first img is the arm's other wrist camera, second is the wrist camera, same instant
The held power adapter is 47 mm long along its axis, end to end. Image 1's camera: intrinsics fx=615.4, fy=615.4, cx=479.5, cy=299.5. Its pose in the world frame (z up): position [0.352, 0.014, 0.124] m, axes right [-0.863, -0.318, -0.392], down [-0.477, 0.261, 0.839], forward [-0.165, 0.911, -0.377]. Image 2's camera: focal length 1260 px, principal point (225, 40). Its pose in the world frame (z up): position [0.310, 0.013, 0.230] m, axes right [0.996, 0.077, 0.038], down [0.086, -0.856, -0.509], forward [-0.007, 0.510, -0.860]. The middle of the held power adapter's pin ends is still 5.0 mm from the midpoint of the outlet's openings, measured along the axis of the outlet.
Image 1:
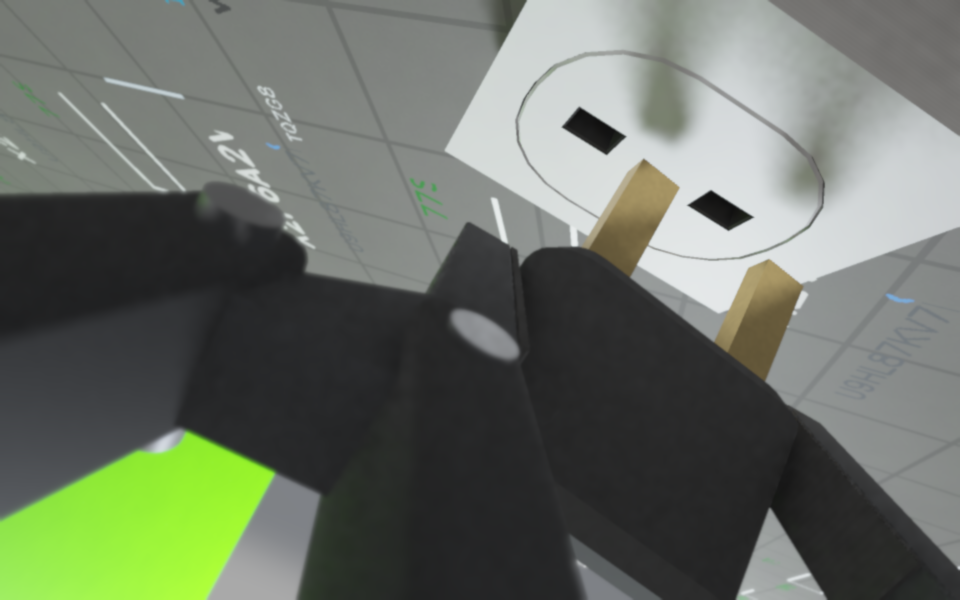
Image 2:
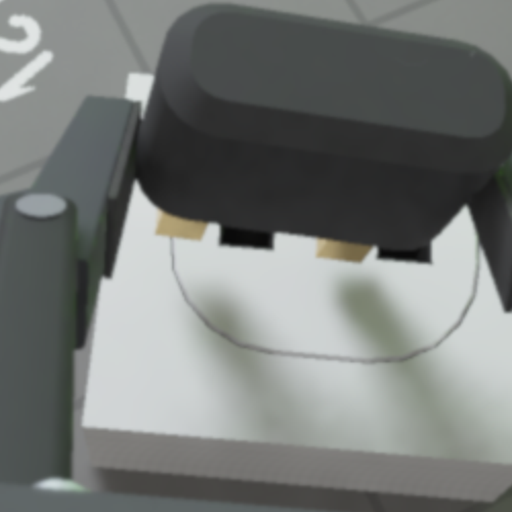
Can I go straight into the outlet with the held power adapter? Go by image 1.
Not yet. Tilt the held power adapter's back end 7° to the right and 4° away from the viewer, pivoting on its tip. Shift the held power adapter 10 mm to the left and 2 mm toward the viewer. Then slide it straight in.
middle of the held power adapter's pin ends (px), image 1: (716, 226)
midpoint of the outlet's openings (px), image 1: (657, 172)
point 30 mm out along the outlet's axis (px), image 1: (589, 357)
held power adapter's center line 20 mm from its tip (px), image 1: (658, 341)
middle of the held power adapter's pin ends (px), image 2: (258, 236)
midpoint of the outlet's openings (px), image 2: (325, 236)
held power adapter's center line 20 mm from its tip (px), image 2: (292, 177)
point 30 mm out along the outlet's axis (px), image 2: (352, 142)
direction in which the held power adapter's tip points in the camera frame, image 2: [-0.18, 0.49, 0.85]
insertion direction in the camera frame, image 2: [-0.04, 0.51, 0.86]
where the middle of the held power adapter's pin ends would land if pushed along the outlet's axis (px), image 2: (256, 250)
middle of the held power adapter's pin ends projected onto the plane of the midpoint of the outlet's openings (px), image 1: (725, 197)
